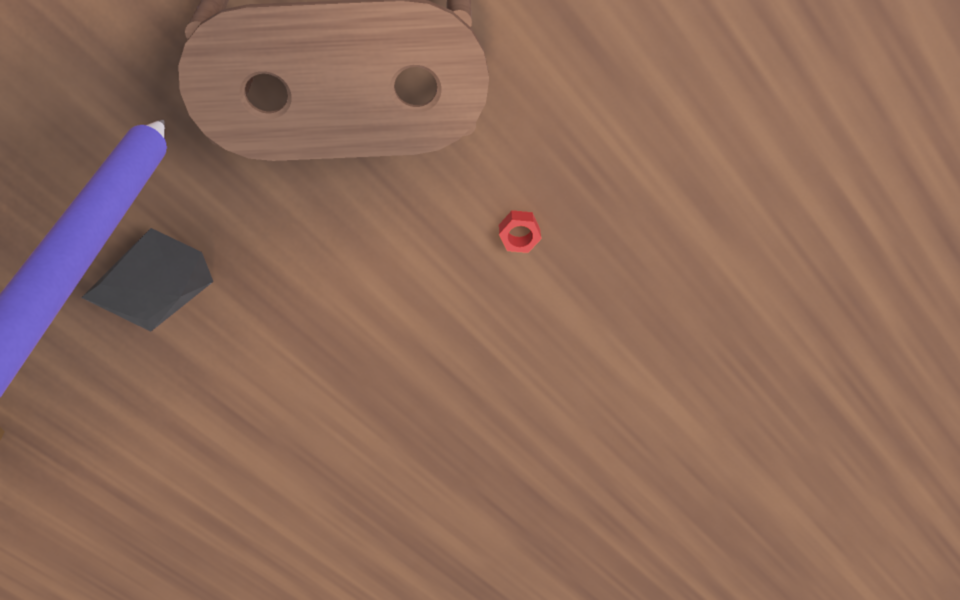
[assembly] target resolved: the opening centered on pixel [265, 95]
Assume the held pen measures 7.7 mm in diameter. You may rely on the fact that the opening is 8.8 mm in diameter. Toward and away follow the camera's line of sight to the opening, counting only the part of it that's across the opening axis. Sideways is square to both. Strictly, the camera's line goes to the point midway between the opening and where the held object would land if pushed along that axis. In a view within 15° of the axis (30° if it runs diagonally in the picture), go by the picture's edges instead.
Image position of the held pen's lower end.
(162, 121)

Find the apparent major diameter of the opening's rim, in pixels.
45 px

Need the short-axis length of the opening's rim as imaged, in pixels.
38 px

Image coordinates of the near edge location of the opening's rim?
(273, 77)

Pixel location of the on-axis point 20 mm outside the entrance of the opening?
(250, 141)

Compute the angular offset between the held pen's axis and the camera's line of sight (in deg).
29°

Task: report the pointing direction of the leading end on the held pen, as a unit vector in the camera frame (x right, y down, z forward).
[0.02, -0.53, 0.85]

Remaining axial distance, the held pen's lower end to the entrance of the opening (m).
0.009 m

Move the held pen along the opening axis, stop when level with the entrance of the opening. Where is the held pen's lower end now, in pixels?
(172, 101)

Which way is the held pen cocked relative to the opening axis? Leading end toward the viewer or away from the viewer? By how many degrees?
away, 2°

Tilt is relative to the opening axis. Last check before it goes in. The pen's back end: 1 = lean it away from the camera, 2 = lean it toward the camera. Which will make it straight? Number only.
1

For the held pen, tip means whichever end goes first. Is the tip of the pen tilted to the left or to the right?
The tip is tilted to the right.

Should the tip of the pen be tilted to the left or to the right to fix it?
The tip should be tilted to the left.

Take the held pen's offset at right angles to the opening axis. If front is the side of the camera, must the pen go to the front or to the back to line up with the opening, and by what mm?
To the front, 10 mm.

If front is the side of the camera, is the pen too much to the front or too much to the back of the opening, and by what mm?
Too much to the back, 10 mm.
